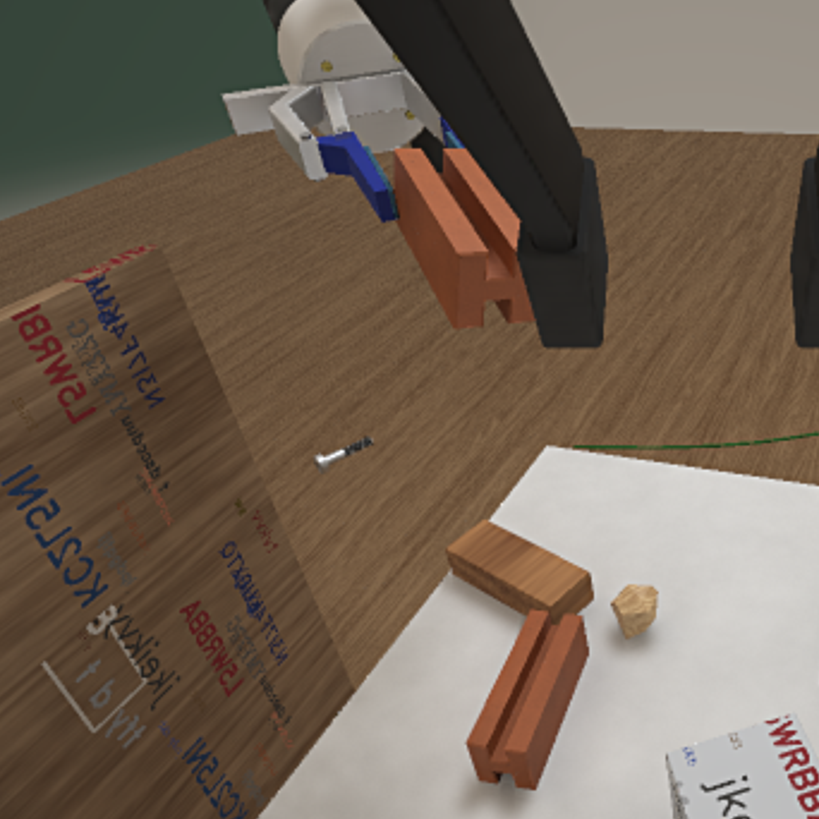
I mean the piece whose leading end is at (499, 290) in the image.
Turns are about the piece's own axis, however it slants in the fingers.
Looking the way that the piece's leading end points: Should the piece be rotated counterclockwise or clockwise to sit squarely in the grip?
Clockwise
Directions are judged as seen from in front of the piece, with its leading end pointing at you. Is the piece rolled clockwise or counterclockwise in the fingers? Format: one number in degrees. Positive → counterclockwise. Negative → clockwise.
-11
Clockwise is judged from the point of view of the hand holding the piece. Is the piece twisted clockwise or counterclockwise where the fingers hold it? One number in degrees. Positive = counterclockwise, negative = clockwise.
11
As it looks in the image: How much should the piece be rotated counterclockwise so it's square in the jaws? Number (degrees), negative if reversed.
11
